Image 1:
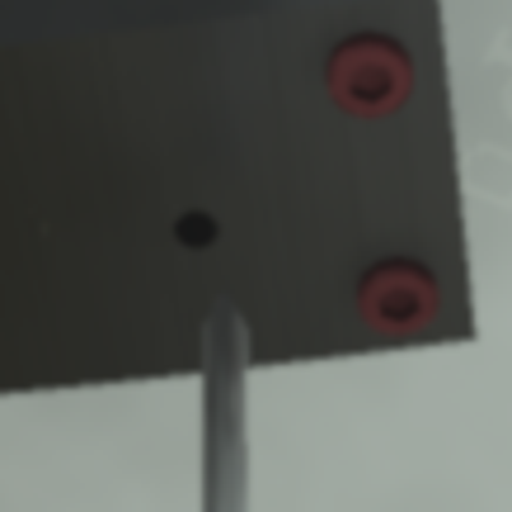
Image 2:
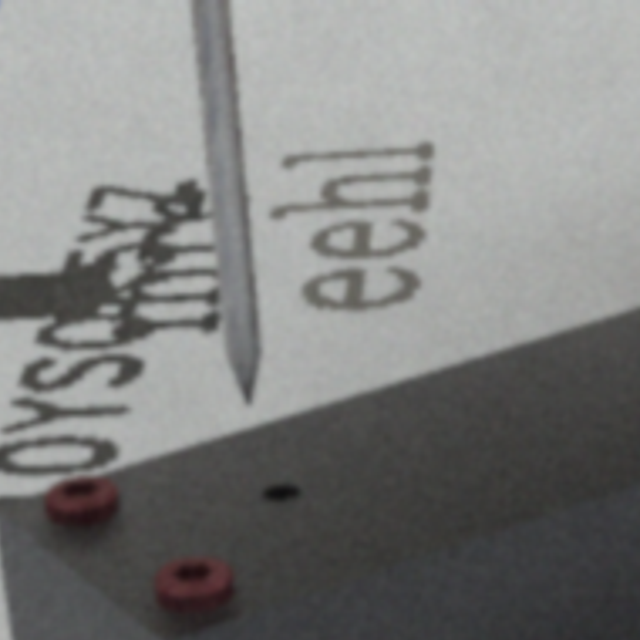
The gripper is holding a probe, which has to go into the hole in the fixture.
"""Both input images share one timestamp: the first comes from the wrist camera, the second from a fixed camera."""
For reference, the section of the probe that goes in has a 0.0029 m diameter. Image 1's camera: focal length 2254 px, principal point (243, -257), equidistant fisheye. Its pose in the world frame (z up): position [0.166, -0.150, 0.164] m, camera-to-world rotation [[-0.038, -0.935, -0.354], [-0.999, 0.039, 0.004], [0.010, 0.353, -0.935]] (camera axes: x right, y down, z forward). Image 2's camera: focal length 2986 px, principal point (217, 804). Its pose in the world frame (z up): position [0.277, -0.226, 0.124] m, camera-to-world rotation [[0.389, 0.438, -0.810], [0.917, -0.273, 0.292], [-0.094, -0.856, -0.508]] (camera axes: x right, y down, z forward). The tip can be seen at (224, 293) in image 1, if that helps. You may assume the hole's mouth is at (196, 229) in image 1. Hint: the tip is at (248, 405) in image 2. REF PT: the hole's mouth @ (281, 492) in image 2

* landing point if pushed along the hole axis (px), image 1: (223, 231)
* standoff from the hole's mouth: 7.9 mm
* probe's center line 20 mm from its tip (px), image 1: (225, 473)
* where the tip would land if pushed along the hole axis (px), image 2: (257, 498)
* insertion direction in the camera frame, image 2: [0.09, 0.86, 0.51]
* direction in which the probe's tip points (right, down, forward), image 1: [-0.01, -0.35, 0.94]
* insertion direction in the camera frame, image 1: [-0.01, -0.35, 0.94]
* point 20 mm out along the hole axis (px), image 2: (259, 254)
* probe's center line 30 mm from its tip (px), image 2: (212, 25)
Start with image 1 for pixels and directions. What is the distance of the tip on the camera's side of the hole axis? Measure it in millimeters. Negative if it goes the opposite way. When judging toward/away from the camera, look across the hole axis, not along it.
-0.1
